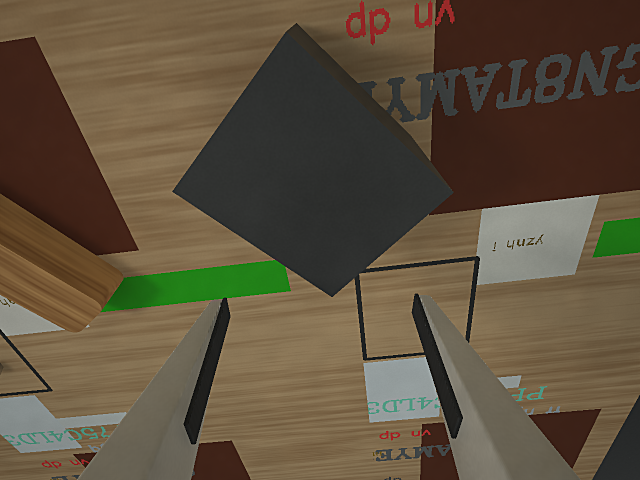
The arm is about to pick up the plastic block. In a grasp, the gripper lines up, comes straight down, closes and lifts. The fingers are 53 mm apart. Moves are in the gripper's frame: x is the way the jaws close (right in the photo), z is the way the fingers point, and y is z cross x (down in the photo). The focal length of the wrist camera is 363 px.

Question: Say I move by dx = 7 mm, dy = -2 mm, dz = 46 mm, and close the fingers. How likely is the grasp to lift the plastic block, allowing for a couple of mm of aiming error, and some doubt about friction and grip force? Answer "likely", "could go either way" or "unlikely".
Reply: unlikely
